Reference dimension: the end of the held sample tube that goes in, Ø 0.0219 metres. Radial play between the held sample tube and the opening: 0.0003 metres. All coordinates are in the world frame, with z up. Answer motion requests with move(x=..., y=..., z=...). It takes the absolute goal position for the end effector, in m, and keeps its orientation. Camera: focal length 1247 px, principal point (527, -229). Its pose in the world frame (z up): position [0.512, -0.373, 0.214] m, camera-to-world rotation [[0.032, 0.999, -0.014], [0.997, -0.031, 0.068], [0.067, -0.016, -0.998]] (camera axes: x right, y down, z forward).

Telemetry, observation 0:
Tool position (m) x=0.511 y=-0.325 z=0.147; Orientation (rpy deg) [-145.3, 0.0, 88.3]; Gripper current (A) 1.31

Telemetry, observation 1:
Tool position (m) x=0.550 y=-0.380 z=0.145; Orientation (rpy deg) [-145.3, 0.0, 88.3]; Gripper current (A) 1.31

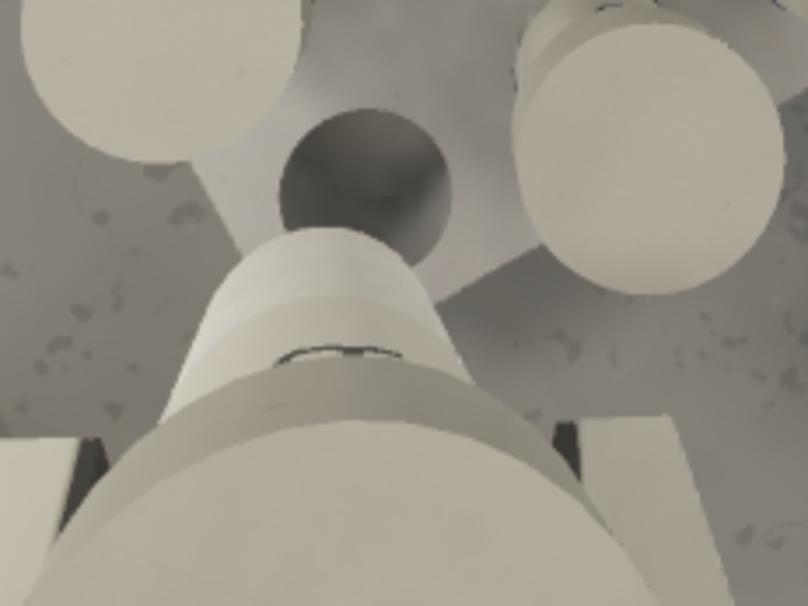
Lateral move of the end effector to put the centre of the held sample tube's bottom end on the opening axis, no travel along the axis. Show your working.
Now at x=0.550 y=-0.380 z=0.145
Move by x=0.001 y=0.002 z=0.000
x: 0.550 + 0.001 = 0.551
y: -0.380 + 0.002 = -0.378
z: 0.145 + 0.000 = 0.145
Answer: move(x=0.551, y=-0.378, z=0.145)
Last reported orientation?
[-145.3, 0.0, 88.3]
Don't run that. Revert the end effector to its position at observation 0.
move(x=0.511, y=-0.325, z=0.147)
